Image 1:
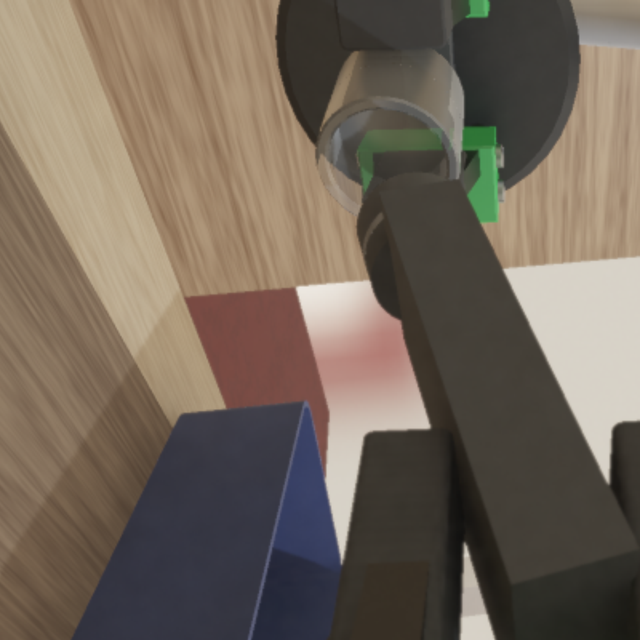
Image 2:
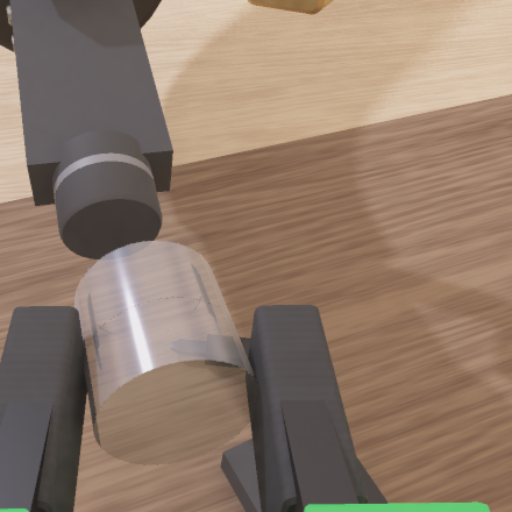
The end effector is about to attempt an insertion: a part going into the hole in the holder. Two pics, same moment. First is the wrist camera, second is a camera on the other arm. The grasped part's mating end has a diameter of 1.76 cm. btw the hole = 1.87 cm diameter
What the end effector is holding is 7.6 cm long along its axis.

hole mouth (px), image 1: (387, 166)
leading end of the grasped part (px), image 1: (414, 222)
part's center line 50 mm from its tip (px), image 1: (499, 448)
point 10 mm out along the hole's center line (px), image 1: (381, 198)
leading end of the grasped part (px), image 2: (112, 231)
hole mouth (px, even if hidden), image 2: (145, 294)
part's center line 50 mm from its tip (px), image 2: (77, 42)
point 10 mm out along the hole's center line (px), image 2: (134, 255)
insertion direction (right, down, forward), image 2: [0.23, 0.66, -0.71]
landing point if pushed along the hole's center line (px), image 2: (123, 276)
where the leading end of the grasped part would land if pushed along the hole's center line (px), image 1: (419, 183)
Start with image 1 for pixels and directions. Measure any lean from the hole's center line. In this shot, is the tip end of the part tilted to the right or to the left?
It's tilted to the left.
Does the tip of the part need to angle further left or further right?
Further right
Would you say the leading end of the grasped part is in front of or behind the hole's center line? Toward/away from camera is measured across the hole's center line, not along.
behind
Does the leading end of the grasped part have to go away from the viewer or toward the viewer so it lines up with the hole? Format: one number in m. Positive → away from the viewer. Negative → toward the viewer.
-0.002
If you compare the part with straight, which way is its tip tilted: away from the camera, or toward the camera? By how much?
Away from the camera, 5.0 degrees
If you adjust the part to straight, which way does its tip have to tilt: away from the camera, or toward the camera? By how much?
Toward the camera, 5.0 degrees
